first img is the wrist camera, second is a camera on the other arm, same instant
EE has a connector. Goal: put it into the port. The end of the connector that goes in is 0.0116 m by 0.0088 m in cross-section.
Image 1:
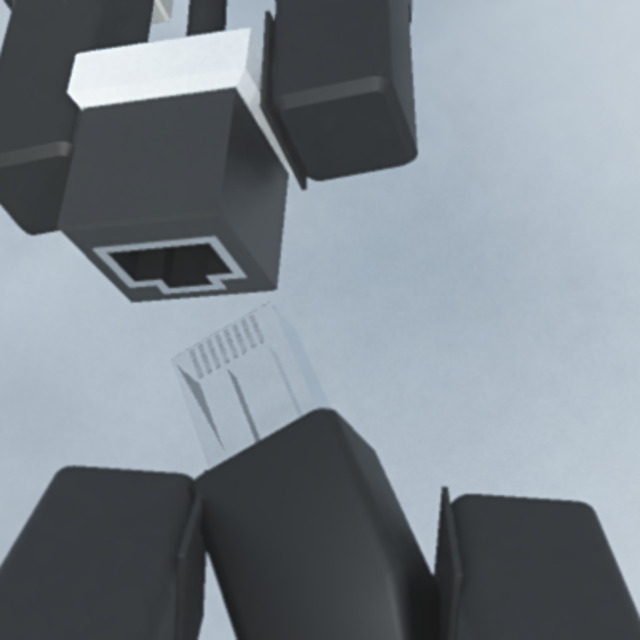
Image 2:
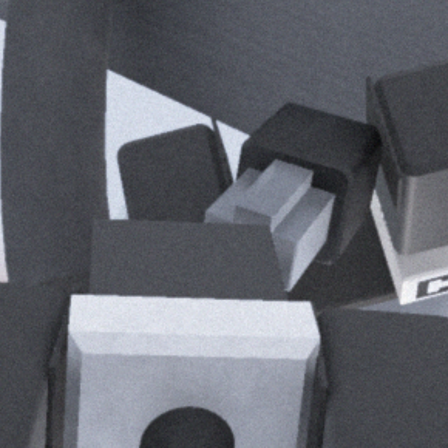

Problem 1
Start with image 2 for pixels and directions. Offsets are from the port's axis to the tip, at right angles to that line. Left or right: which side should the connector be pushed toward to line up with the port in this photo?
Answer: left
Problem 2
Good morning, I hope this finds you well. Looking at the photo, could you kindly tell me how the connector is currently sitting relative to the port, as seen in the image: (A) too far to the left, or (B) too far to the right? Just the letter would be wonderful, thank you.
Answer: B
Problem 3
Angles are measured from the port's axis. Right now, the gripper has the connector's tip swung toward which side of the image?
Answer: Left
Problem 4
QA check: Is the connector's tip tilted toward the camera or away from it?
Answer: The tip is tilted 8° toward the camera.
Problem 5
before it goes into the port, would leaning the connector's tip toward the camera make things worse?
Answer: yes
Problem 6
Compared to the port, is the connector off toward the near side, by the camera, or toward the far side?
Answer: Toward the far side, 2.1 mm.
